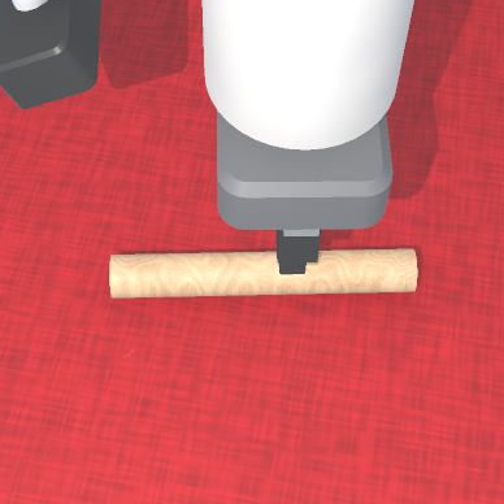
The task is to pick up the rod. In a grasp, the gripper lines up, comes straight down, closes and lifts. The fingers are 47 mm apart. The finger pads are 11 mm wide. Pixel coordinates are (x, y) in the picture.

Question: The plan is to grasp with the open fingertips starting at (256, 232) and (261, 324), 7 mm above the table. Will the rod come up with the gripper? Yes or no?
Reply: Yes
